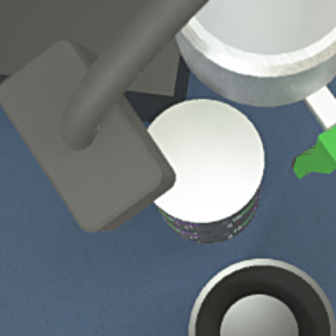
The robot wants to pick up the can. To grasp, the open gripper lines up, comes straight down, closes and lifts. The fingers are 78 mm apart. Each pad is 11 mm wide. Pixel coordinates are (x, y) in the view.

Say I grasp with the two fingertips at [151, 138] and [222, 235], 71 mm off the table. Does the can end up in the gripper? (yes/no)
yes
